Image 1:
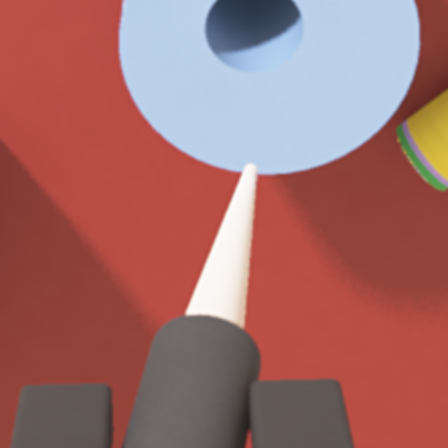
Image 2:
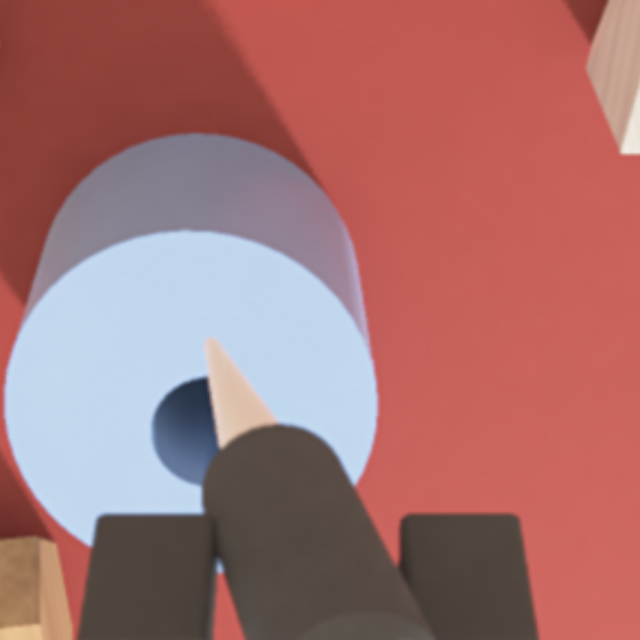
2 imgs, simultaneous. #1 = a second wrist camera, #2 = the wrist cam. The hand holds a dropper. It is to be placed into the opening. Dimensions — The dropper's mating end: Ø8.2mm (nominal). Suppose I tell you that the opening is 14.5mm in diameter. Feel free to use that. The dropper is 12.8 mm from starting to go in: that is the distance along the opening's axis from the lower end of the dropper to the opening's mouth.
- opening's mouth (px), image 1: (254, 28)
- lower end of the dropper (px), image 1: (251, 169)
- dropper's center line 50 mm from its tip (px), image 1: (193, 409)
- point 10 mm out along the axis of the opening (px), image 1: (256, 60)
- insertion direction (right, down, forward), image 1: [0.00, -0.50, 0.87]
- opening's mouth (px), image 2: (211, 432)
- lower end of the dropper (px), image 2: (211, 344)
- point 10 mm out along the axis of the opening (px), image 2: (209, 467)
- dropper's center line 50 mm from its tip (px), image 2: (291, 533)
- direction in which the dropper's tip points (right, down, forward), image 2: [-0.18, -0.36, 0.91]
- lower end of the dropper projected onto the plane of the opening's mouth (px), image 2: (213, 303)
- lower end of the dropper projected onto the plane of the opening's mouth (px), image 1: (249, 124)

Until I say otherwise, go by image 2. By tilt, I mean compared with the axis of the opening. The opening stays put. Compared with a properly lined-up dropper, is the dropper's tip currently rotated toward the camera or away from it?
The tip is rotated 3° away from the camera.

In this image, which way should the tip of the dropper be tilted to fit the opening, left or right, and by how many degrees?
Right, 9 degrees

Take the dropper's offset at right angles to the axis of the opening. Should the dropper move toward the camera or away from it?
away

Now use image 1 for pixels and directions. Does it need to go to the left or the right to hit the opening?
right

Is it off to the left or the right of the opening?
left
